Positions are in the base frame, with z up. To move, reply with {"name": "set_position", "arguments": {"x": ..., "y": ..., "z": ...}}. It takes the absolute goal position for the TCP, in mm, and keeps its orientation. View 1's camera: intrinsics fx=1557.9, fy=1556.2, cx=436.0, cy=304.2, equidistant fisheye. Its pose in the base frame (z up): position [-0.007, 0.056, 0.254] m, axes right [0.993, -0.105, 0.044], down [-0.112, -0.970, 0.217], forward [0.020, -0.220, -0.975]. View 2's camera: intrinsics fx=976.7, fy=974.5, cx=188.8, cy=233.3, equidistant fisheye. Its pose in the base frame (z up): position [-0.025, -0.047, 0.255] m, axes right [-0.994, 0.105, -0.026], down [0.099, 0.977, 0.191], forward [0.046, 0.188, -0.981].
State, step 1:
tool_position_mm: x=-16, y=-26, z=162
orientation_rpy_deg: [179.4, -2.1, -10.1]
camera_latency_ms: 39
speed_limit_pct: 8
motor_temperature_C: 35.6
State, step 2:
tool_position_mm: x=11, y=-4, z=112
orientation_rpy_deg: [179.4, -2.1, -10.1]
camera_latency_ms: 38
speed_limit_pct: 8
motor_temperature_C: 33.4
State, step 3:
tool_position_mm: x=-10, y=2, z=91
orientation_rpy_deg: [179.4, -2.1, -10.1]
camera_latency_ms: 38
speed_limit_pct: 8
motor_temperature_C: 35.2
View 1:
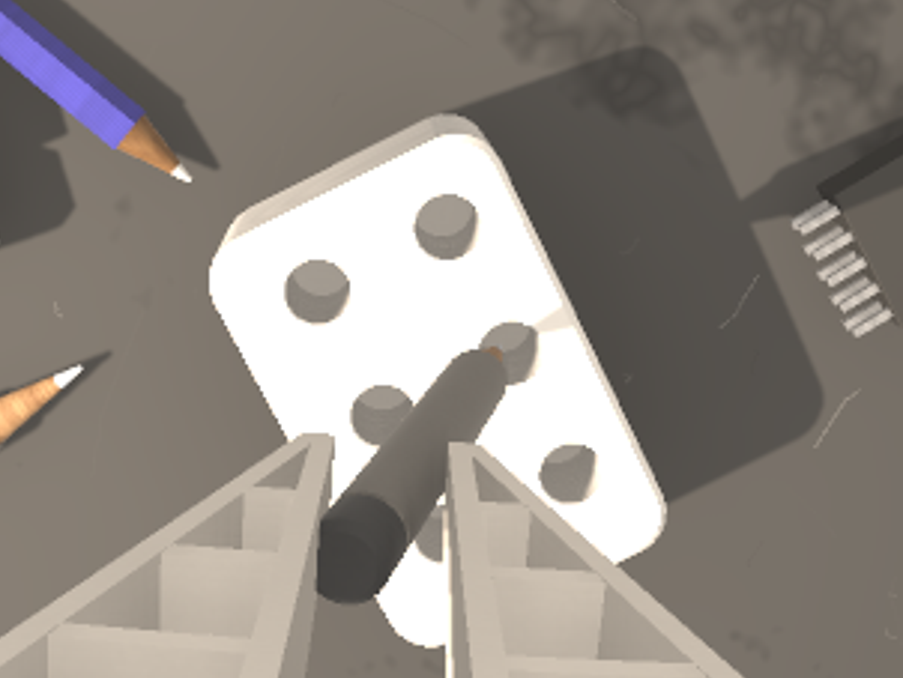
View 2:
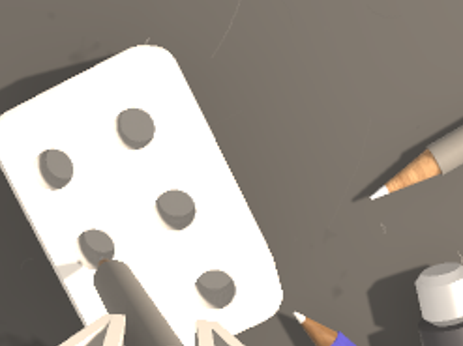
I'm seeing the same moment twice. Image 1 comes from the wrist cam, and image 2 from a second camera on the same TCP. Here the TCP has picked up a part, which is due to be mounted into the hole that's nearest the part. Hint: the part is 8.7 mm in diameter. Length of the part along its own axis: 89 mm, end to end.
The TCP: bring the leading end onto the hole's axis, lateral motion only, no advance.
{"name": "set_position", "arguments": {"x": -8, "y": 0, "z": 91}}
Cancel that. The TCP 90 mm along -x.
{"name": "set_position", "arguments": {"x": -100, "y": 2, "z": 91}}
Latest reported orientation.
[179.4, -2.1, -10.1]
